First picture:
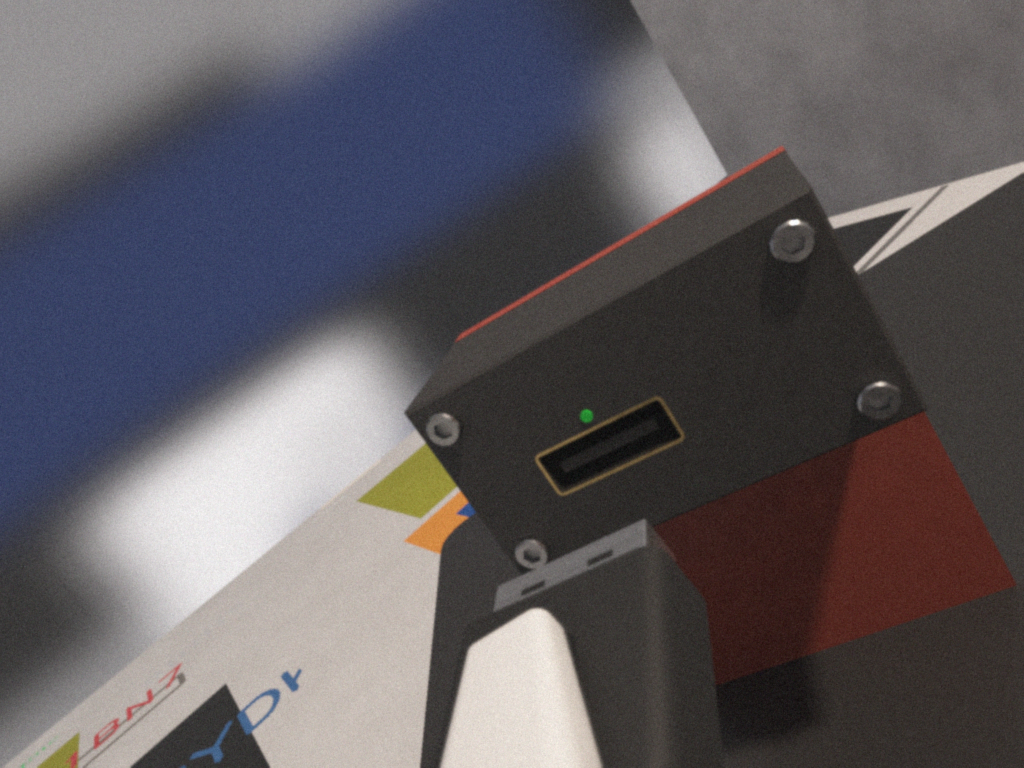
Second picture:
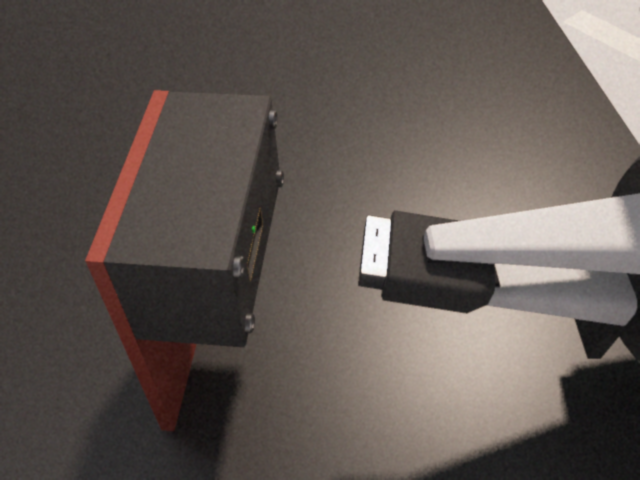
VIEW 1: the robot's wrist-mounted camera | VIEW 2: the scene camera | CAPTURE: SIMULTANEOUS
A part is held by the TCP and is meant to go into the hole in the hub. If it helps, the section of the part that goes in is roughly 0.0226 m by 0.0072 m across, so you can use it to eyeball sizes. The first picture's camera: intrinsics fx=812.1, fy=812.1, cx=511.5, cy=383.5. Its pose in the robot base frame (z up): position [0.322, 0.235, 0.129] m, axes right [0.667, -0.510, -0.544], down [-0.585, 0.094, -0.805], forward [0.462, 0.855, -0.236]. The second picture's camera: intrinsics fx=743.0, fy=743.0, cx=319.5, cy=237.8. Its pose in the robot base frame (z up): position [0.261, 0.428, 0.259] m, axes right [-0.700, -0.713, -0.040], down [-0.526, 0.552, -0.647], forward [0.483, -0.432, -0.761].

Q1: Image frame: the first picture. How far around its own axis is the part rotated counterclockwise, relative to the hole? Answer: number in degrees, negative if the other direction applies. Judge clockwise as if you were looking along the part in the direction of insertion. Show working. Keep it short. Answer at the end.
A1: Across its tip, its midline runs from x=513, y=602 to x=660, y=536
Matched to the hole, that would run from x=511, y=601 to x=662, y=538
So it's rolled about 2° counterclockwise
=> 2
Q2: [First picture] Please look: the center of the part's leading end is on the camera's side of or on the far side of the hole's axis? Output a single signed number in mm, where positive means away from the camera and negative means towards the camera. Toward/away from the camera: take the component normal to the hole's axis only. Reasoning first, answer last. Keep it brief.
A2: The first picture: tip at x=583, y=571, hole at x=607, y=448
The second picture: tip at x=362, y=250, hole at x=255, y=243
Let g be the gap along the axis, d the offset away from the first picture's camera, and s the offset to the right in the first picture
s ≈ 0.0 mm
In the first picture it looks 16.0 mm out along the axis: 0.47 g + 0.88 d = 16.0
In the second picture it looks 33.1 mm out along the axis: 0.98 g + 0.03 d + 0.19 s = 33.1
Solving: g = 33.8 mm, d = 0.1 mm
=> 0.1
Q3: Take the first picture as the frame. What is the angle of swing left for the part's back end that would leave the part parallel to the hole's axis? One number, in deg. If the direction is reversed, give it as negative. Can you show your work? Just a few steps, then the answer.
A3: Tip at x=583, y=571
10 mm back along its center line: x=580, y=631
If it were straight, that would be at x=573, y=623
The difference has a component of 7.8 px right
At about 8.64 px/mm, that's 7.8 / 8.64 = 0.9 mm
Its back end leans asin(0.9 / 10) = 5° that way, so its tip points left
=> 5
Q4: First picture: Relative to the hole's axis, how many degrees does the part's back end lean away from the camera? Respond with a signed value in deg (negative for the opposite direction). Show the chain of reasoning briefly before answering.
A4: Tip at x=583, y=571
10 mm back along its center line: x=580, y=631
If it were straight, that would be at x=573, y=623
The difference has a component of 7.5 px away from the camera
At about 6.74 px/mm, that's 7.5 / 6.74 = 1.1 mm
Its back end leans asin(1.1 / 10) = 6° that way, so its tip points towards the camera
=> 6
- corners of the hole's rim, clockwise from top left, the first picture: x=537, y=458, x=658, y=398, x=682, y=437, x=561, y=493
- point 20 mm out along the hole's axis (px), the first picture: x=595, y=513
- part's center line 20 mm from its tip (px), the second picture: x=426, y=260
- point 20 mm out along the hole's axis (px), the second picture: x=318, y=247
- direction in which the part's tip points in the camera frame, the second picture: [-0.99, -0.16, 0.00]
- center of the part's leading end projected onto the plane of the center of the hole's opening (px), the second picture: x=255, y=243
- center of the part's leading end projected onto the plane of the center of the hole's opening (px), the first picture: x=607, y=448
